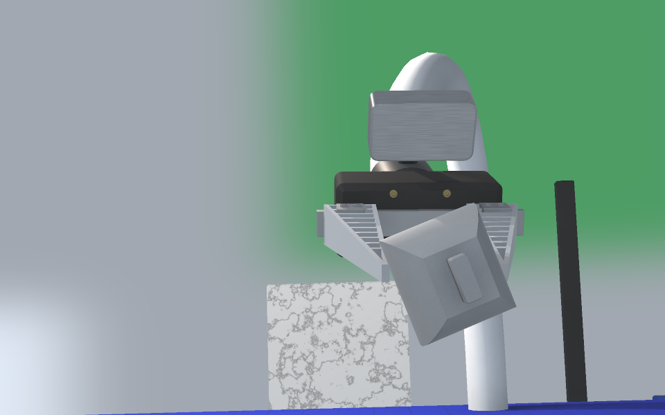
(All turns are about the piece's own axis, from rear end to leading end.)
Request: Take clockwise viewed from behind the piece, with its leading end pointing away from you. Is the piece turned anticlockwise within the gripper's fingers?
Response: no
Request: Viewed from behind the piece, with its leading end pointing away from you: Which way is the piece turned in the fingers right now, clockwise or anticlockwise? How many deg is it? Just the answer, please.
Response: 21.5° clockwise
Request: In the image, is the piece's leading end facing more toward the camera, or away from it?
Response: toward
